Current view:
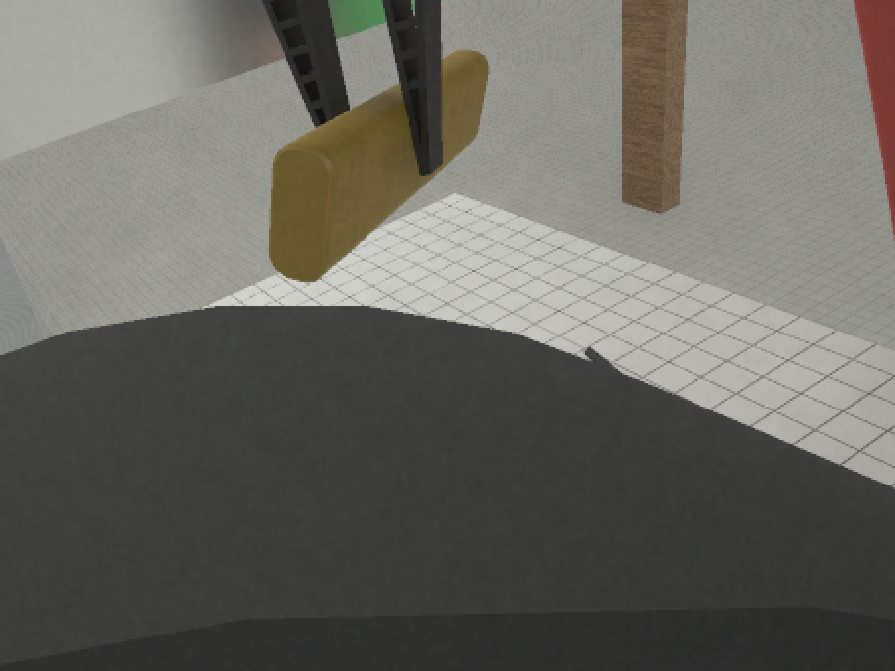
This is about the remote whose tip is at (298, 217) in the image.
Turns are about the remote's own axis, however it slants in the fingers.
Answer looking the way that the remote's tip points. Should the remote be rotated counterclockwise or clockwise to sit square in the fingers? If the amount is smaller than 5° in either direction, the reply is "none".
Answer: clockwise
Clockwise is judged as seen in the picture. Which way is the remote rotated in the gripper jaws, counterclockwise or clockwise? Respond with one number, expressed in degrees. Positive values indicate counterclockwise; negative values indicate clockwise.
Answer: -20
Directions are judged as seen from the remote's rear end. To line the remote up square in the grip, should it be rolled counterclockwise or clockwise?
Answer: clockwise
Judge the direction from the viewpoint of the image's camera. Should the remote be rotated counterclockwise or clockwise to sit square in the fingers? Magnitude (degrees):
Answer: counterclockwise, 20°
